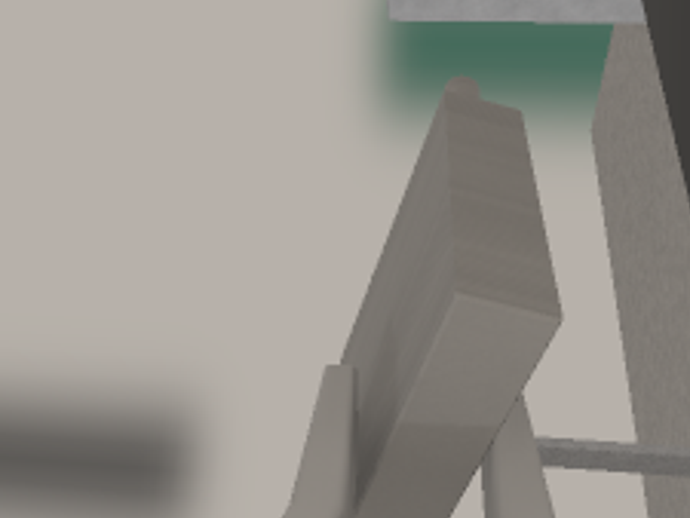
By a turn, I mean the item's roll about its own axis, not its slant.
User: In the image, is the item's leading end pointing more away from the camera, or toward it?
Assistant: Away
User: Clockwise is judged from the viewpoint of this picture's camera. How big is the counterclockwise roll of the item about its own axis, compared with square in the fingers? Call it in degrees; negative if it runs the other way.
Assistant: -17
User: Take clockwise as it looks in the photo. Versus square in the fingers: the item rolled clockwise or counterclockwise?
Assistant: Clockwise
